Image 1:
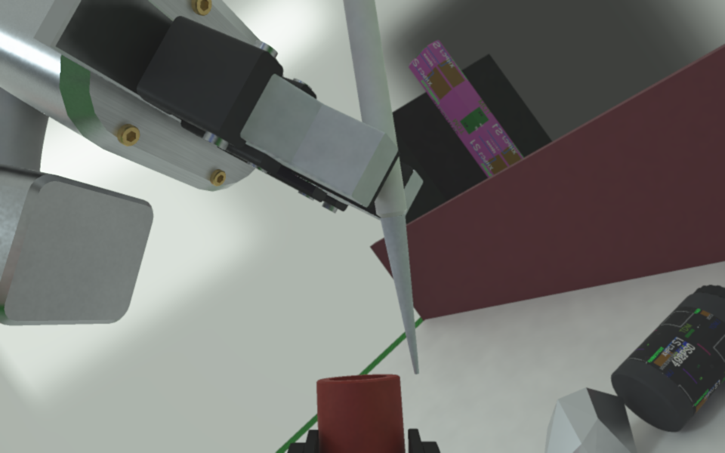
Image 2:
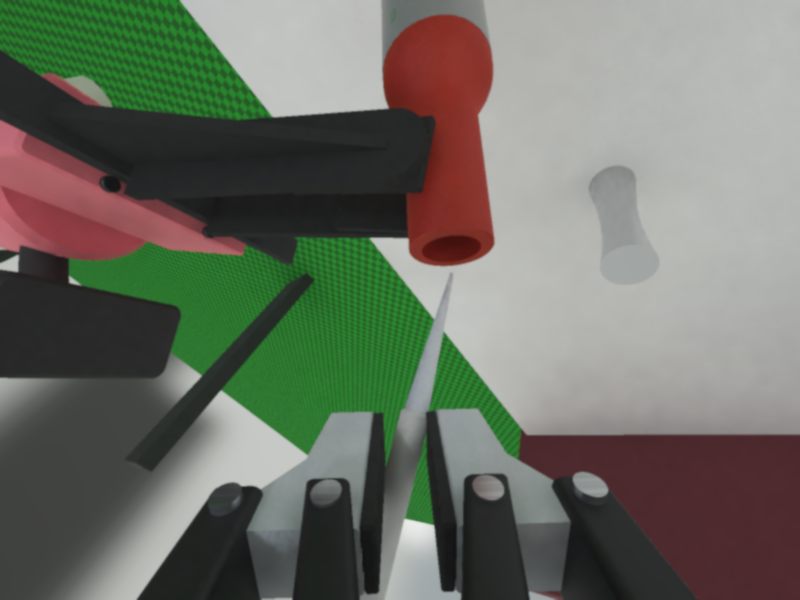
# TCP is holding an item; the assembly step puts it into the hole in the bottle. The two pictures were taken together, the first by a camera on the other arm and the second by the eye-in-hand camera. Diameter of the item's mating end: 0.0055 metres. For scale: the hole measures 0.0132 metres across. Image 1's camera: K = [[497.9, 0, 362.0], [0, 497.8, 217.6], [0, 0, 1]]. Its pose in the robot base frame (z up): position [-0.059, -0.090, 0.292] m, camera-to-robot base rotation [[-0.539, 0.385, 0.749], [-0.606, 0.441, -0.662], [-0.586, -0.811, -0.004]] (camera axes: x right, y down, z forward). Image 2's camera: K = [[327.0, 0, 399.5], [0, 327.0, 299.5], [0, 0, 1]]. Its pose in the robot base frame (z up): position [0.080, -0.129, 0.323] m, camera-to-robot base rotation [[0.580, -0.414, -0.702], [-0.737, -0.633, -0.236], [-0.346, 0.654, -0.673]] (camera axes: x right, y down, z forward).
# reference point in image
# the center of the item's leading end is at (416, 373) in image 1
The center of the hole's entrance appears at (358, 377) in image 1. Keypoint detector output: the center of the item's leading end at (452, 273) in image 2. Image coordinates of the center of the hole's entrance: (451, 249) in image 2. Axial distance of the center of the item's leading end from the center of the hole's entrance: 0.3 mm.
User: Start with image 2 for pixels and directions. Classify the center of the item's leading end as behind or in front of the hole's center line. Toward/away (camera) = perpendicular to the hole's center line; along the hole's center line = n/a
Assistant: behind
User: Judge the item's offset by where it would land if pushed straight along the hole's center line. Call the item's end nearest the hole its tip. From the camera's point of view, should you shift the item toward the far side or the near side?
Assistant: The near side
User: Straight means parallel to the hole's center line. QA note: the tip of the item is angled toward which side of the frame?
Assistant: Right
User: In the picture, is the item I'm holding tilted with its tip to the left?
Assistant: No
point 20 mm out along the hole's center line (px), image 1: (353, 288)
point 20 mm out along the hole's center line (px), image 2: (458, 338)
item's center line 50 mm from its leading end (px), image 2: (398, 478)
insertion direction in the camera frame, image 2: [-0.03, -0.95, 0.31]
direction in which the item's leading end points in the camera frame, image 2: [0.28, -0.91, 0.29]
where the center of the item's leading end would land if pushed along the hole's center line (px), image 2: (452, 272)
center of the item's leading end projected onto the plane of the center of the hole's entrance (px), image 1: (417, 374)
